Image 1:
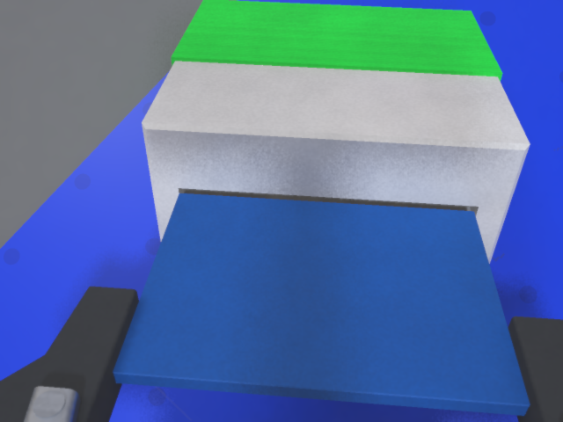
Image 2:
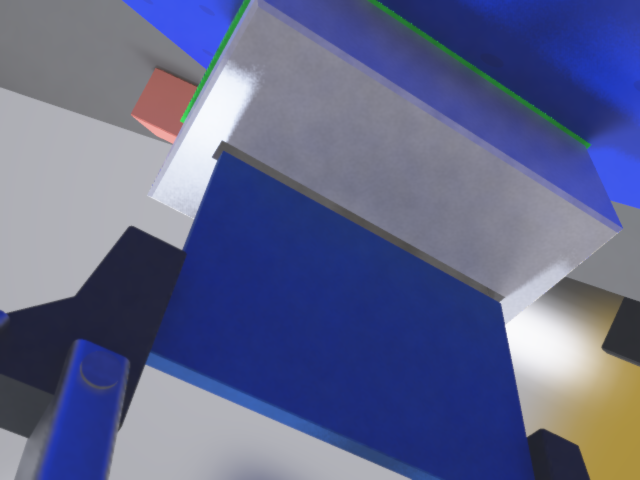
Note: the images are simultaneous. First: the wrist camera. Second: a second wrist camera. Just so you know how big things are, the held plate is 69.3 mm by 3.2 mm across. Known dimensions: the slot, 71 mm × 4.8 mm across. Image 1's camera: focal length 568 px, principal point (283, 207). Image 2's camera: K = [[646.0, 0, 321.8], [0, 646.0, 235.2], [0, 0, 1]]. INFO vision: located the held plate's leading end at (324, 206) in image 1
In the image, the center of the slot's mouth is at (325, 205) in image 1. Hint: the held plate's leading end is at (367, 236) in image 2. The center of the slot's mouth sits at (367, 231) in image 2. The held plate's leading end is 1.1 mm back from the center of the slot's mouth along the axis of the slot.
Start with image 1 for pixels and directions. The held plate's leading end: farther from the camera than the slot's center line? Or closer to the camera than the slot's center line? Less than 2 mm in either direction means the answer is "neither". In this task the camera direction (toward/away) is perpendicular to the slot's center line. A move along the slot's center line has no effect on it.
neither
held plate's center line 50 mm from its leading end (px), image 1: (317, 390)
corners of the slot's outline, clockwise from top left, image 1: (178, 188), (478, 206), (474, 222), (180, 203)
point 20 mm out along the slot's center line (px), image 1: (323, 263)
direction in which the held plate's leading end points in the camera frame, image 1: [0.08, -0.62, 0.78]
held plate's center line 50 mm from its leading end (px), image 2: (359, 446)
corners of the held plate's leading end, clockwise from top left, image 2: (223, 149), (500, 302), (491, 310), (216, 161)
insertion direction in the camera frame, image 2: [0.08, -0.62, 0.78]
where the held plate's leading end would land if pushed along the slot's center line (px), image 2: (368, 233)
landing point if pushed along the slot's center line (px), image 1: (324, 204)
